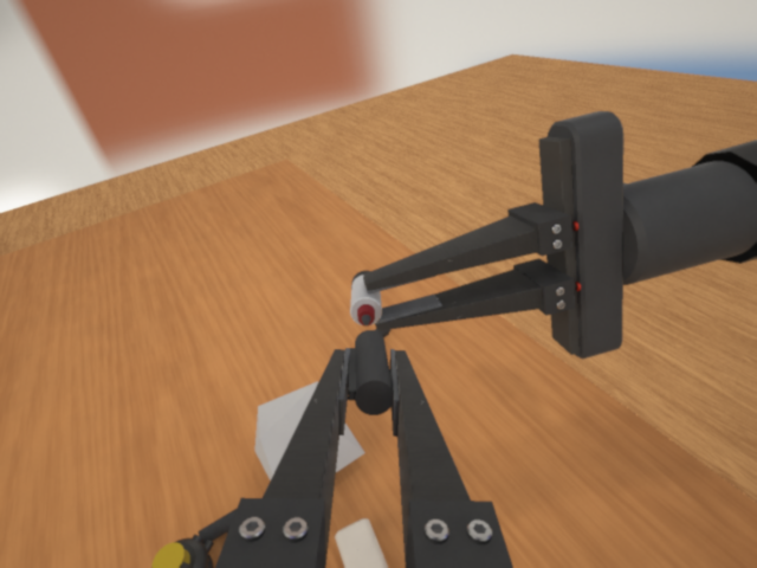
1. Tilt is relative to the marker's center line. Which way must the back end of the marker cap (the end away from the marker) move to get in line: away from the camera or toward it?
Away from the camera

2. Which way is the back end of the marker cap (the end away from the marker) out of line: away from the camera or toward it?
Toward it

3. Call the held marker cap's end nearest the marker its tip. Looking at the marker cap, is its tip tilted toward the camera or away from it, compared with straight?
away

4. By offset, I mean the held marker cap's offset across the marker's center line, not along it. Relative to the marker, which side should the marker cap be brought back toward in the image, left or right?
Left

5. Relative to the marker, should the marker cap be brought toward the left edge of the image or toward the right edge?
It should be brought toward the left edge.

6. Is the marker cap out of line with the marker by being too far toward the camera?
No
